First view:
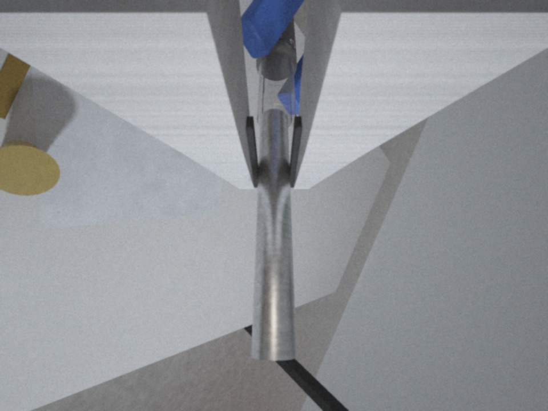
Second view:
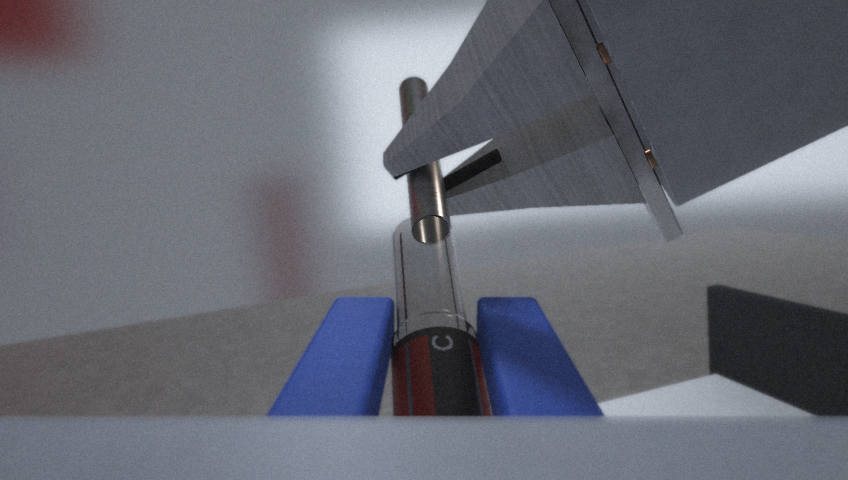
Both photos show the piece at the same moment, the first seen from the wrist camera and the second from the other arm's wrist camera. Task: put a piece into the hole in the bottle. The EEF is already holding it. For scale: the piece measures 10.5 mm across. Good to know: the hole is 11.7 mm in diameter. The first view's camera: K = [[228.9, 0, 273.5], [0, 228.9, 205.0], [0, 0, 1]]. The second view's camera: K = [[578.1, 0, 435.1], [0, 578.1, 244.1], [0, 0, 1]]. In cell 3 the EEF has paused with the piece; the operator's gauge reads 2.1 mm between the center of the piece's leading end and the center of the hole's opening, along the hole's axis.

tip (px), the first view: [274, 120]
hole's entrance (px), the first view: [276, 120]
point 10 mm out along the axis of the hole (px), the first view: [276, 140]
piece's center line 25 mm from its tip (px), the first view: [274, 175]
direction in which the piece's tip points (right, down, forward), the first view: [0.00, -0.90, 0.44]
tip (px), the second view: [431, 230]
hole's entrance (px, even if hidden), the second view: [422, 237]
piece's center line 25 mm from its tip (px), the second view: [424, 173]
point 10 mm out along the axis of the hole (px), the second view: [419, 212]
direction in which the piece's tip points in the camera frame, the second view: [0.09, 0.68, -0.73]
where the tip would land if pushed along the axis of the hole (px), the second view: [432, 235]
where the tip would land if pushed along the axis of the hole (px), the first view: [274, 116]
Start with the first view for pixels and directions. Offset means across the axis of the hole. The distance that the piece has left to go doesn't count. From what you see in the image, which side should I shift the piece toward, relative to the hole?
The right
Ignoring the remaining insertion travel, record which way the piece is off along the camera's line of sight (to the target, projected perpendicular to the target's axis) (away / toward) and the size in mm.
Toward, 2 mm
